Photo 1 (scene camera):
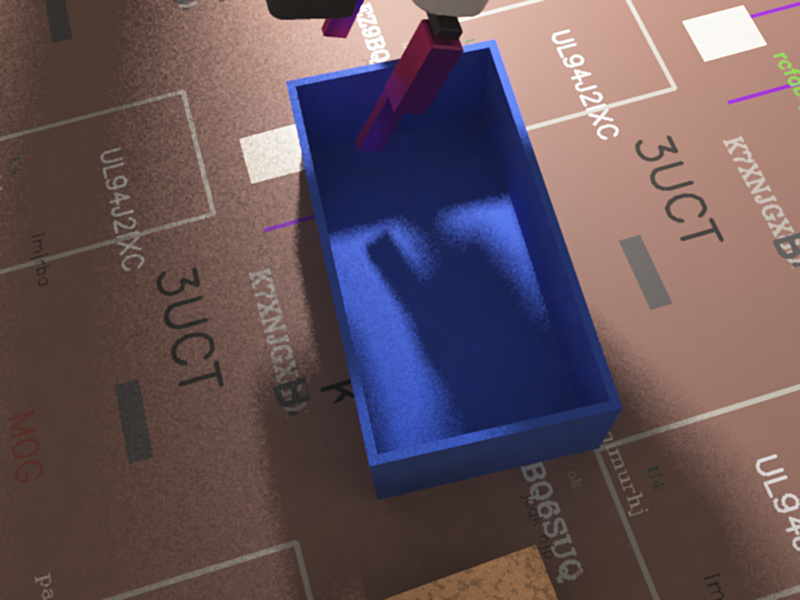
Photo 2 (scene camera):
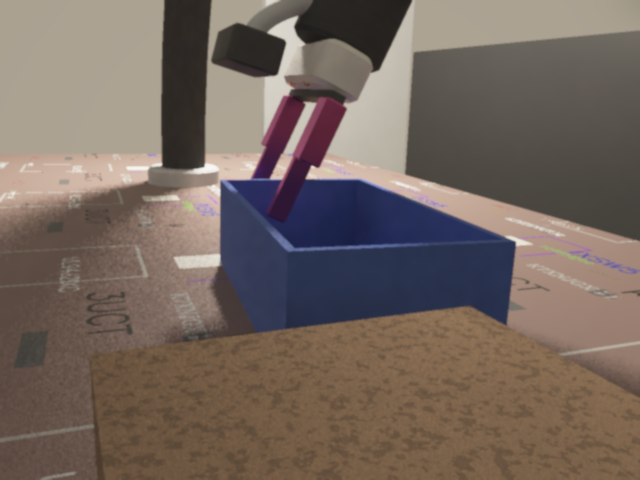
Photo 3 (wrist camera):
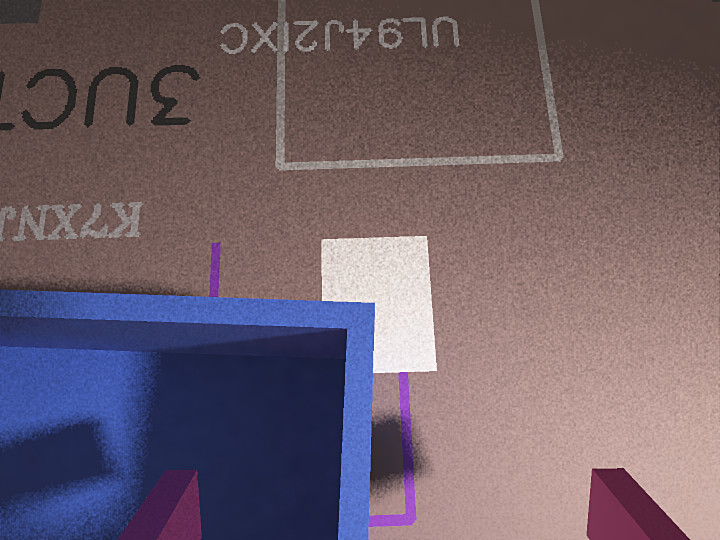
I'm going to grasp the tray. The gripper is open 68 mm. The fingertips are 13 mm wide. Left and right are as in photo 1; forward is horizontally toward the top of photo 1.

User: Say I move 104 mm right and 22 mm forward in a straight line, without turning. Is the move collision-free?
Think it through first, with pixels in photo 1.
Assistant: Path of the gripper's tip: (349, 90) to (551, 51)
Height above the table: 36 mm to 36 mm
After 51 mm, a finger hits the tray at (506, 96).
Answer: No.
